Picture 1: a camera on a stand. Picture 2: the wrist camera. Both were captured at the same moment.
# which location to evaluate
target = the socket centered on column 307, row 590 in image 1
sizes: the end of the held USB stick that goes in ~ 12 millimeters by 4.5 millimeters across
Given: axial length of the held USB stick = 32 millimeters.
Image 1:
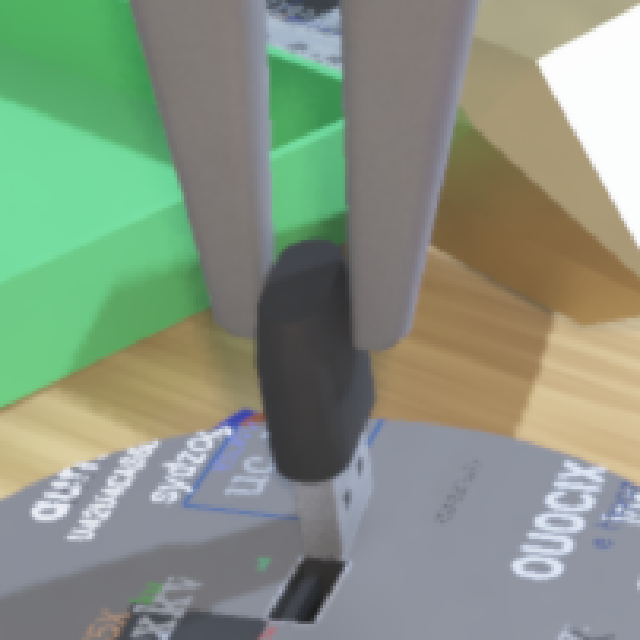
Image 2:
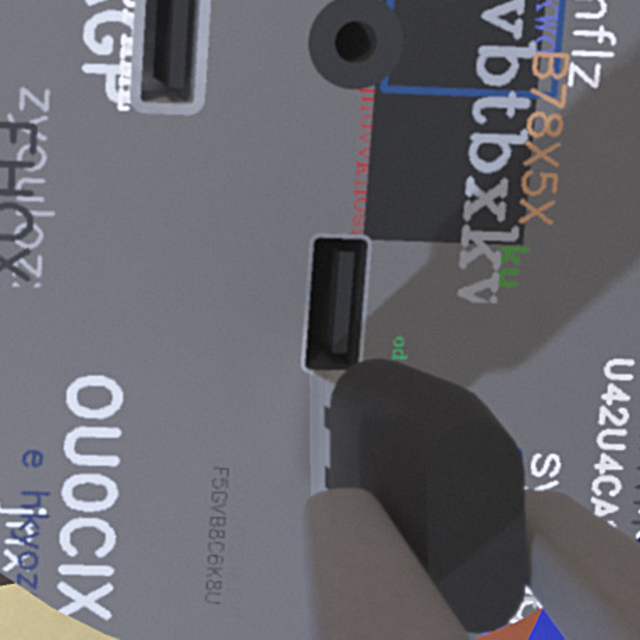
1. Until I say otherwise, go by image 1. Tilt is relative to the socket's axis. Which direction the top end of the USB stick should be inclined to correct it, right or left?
It should be inclined to the right.

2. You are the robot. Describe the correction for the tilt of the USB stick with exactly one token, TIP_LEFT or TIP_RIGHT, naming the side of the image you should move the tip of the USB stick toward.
TIP_LEFT

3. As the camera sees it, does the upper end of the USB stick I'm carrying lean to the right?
No

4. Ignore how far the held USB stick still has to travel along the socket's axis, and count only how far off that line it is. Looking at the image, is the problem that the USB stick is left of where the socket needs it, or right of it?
It's right of it.

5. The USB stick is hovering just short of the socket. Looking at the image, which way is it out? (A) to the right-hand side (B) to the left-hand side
A

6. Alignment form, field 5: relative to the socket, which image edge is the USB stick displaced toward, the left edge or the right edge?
Right edge

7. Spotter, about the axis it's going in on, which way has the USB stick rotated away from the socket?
Counterclockwise

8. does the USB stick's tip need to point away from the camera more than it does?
no

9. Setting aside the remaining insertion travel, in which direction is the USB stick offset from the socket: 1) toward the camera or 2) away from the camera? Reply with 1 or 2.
2
